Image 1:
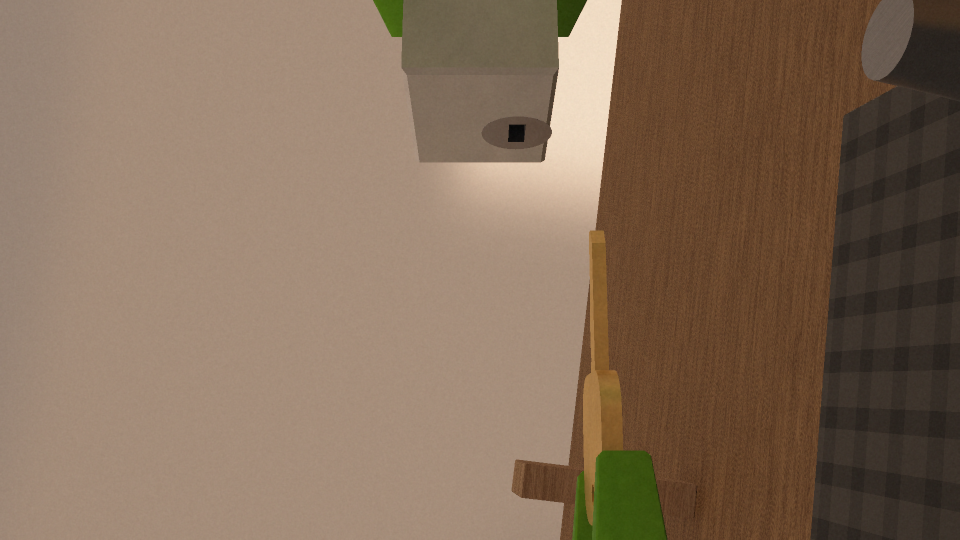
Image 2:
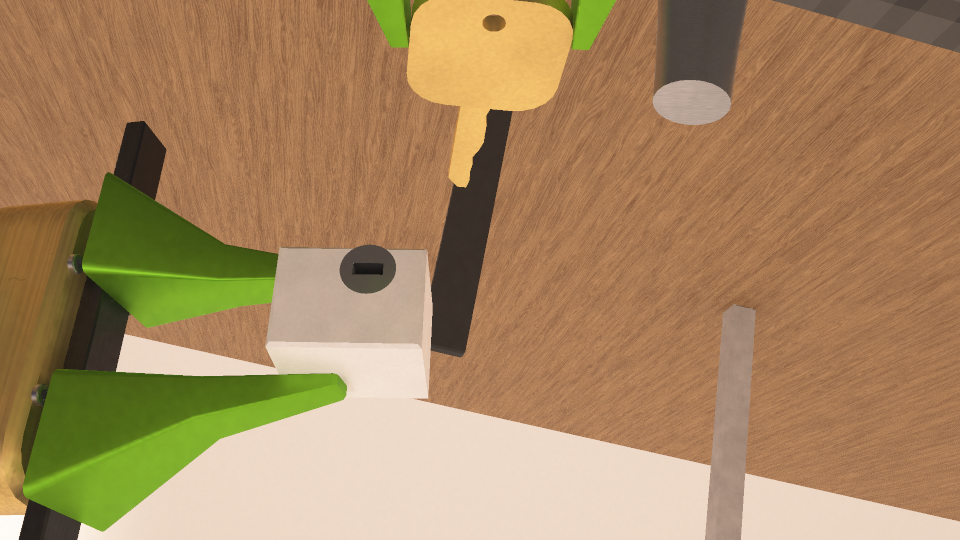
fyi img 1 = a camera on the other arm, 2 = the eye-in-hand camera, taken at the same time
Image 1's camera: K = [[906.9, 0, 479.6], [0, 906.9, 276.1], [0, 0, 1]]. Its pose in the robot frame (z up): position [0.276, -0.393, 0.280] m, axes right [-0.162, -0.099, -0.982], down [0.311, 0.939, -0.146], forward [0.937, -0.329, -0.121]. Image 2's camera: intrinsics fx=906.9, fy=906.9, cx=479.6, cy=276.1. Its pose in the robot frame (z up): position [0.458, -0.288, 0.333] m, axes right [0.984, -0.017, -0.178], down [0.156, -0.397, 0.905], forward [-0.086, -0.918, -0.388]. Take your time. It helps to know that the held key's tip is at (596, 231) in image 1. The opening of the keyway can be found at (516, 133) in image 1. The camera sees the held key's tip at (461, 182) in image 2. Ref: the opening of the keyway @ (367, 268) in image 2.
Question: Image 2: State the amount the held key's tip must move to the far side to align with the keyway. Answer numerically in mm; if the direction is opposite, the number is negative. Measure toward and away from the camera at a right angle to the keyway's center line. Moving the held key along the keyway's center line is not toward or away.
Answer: -12.9
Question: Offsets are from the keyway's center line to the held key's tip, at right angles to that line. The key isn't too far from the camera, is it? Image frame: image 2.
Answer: Yes, it is.
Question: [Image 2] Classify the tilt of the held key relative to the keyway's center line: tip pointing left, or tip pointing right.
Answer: left
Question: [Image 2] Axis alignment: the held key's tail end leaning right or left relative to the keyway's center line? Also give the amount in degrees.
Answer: 7.2 degrees right
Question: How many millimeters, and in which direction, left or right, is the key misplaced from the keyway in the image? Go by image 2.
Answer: 22.6 mm, right
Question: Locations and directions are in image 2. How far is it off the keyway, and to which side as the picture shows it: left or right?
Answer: 22.6 mm to the right
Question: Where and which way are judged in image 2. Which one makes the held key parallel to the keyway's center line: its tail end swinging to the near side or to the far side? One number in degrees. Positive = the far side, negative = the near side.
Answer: +1.1
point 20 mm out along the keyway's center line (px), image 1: (518, 239)
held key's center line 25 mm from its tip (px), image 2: (476, 108)
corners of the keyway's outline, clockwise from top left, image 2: (353, 262), (383, 263), (382, 274), (352, 274)
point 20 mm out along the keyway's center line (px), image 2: (357, 219)
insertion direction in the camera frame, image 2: [0.00, 0.49, 0.87]
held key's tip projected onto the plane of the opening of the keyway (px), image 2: (462, 208)
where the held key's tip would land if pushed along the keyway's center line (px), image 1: (594, 181)
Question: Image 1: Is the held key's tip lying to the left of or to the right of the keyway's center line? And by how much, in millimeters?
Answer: 14.1 mm right
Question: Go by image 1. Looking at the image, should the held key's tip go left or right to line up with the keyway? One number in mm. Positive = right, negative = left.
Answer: -14.1
